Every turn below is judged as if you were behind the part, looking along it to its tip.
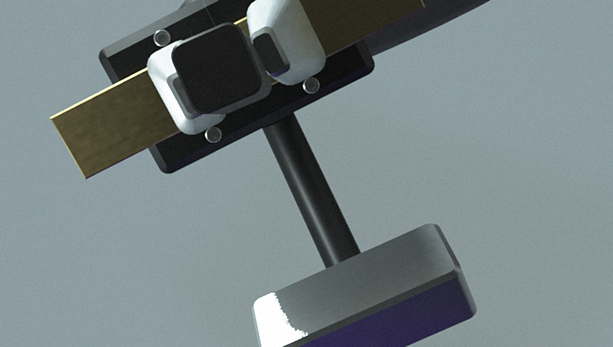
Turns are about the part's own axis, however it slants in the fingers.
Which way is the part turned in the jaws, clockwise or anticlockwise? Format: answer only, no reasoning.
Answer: anticlockwise
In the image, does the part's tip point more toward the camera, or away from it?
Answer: toward
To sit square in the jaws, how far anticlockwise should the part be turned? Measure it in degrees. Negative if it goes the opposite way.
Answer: -4
